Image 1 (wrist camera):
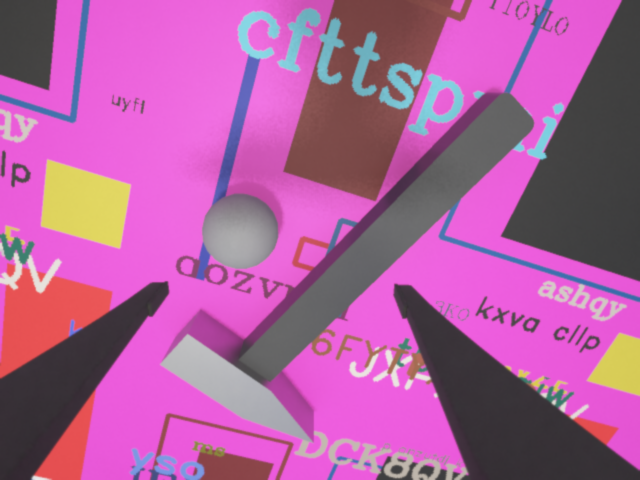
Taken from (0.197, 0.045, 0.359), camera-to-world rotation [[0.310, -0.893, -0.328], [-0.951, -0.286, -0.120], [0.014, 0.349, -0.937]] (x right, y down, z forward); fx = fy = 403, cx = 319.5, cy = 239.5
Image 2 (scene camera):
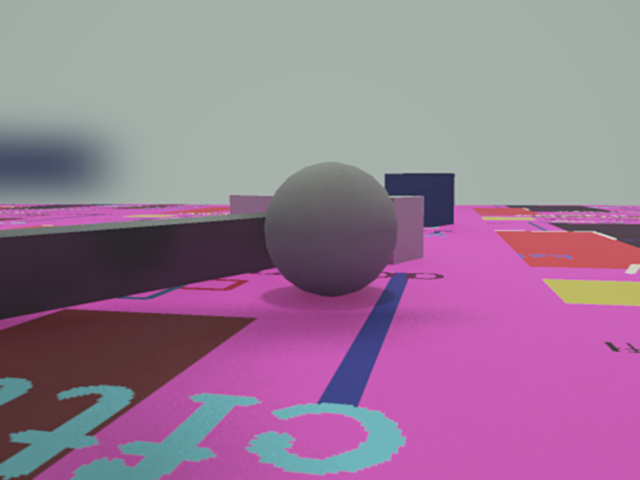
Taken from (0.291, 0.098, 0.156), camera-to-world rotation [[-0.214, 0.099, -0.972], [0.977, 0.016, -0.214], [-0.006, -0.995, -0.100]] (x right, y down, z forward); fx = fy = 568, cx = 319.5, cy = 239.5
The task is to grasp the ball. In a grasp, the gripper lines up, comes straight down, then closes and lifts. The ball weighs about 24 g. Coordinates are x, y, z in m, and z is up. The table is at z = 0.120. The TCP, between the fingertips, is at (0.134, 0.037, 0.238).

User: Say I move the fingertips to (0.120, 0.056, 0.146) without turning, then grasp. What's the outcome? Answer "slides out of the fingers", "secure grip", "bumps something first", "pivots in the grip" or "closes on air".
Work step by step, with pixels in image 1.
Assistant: Open fingertips: (185, 223) and (321, 224)
Their height above the table: 0.026 m
Way in: clear.
The fingers overlap it by 0.016 m from their tips.
Width at the pads: 0.039 m
Once gripped, the pads press on it about 20° from head-on.
Weight: about 24 g
Center of mass: (240, 231), 0.006 m horizontally from the middle of where it's gripped
The pads can hold that.
Answer: secure grip
